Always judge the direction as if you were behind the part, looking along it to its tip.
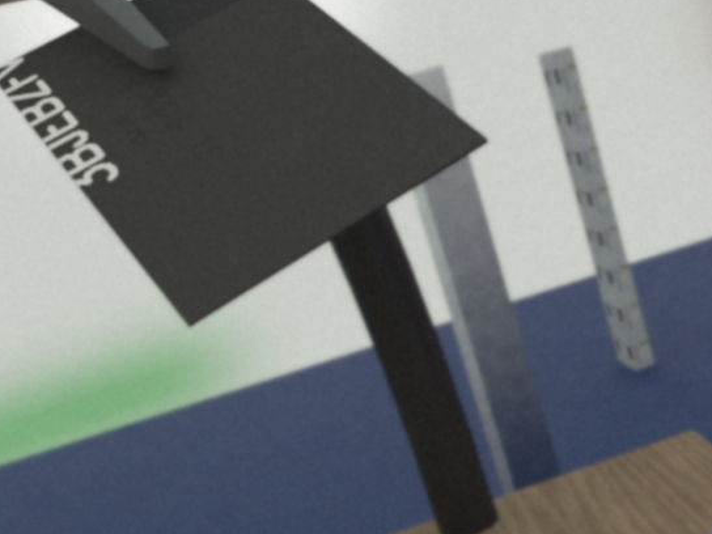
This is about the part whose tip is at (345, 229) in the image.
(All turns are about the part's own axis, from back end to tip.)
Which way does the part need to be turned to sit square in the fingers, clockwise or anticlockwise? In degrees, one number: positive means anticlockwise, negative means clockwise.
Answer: 16

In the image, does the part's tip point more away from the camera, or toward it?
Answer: Toward
